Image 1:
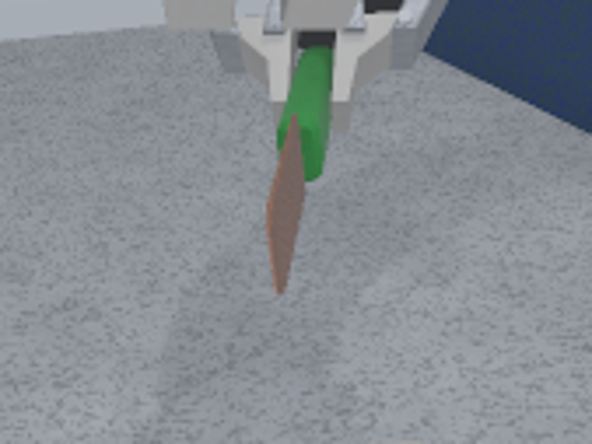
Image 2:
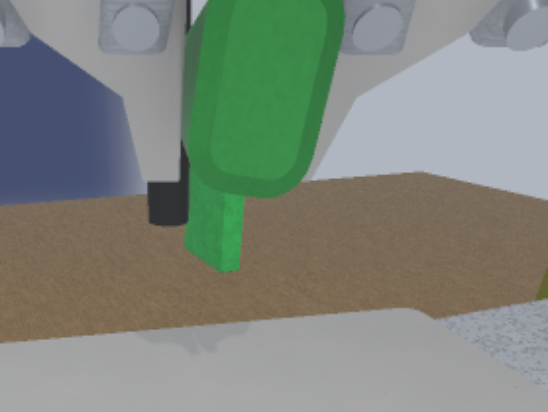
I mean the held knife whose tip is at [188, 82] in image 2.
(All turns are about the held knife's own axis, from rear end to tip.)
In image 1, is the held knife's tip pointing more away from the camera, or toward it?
toward
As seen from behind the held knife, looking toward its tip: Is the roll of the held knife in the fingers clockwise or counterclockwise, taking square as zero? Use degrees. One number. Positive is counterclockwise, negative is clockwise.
-7
